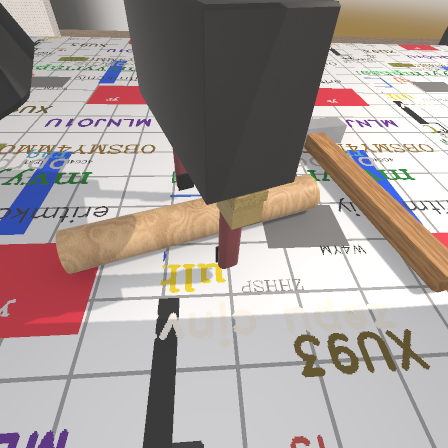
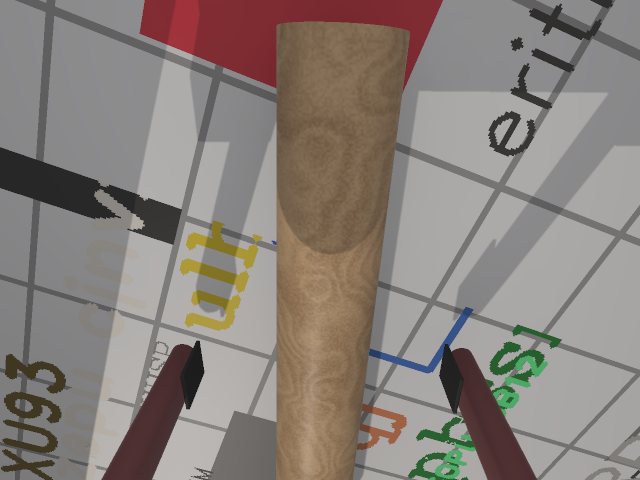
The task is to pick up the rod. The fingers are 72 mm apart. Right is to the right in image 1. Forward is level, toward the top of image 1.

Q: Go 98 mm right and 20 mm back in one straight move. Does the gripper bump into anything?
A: Yes.
